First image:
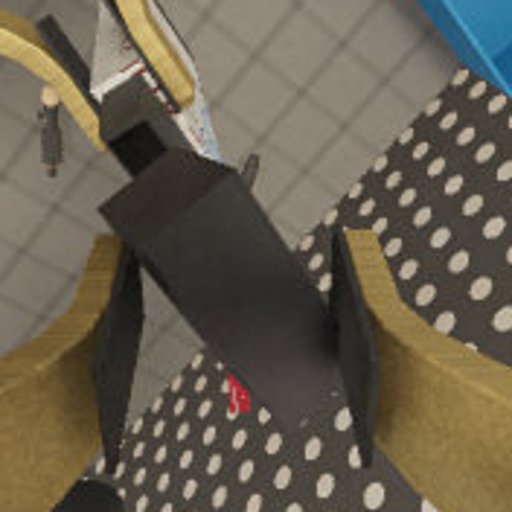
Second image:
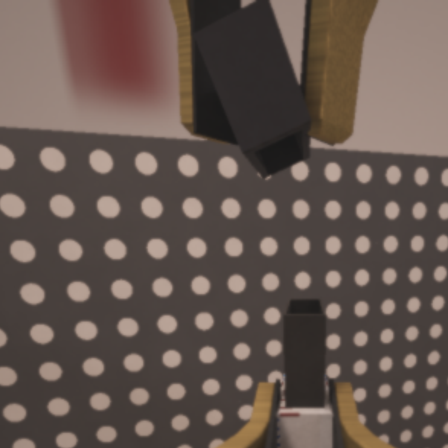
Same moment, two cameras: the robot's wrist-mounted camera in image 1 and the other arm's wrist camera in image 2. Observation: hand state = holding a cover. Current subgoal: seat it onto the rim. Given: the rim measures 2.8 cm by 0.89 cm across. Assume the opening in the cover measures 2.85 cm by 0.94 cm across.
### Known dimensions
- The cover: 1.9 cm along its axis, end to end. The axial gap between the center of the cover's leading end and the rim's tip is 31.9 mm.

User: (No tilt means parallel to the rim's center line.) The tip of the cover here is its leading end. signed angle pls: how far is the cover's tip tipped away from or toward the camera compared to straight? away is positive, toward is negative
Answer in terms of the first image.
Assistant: +12°
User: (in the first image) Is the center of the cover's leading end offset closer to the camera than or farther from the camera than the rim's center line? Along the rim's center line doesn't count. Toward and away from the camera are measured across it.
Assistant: closer
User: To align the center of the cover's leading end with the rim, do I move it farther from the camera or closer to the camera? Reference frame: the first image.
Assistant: farther
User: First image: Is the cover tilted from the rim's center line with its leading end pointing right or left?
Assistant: left
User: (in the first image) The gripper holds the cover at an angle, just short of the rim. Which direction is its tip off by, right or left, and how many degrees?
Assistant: Left, 19 degrees
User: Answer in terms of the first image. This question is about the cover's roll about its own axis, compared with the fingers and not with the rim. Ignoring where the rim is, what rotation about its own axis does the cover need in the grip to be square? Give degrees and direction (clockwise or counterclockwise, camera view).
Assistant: 33° clockwise
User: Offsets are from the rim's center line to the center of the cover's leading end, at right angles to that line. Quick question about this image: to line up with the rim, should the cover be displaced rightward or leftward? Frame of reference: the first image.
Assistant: It should be displaced leftward.
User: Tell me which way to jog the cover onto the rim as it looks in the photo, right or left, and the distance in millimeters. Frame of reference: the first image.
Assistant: Left, 4 millimeters
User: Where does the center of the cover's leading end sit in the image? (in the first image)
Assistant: [203, 265]
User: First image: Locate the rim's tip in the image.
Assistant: [166, 184]
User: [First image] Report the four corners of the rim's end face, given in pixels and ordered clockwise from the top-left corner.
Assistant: [98, 136], [142, 109], [228, 227], [188, 251]
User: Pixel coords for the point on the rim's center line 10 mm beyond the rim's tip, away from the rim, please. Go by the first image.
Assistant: [169, 211]
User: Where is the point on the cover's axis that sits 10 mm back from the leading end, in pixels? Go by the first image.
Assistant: [233, 288]
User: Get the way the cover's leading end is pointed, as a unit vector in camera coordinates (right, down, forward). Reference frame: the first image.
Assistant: [-0.44, -0.24, 0.86]
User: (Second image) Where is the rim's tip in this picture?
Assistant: [304, 305]
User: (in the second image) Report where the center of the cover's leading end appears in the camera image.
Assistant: [282, 156]
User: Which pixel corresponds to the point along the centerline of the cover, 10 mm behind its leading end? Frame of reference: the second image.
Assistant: [263, 105]
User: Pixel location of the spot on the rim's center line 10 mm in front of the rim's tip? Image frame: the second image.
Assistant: [304, 262]
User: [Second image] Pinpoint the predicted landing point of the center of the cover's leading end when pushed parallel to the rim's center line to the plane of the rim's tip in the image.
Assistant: [284, 306]
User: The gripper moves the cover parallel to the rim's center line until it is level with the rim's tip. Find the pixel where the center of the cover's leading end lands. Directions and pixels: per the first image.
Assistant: [185, 166]
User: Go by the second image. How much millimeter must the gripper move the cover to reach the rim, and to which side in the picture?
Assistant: 5 mm to the right
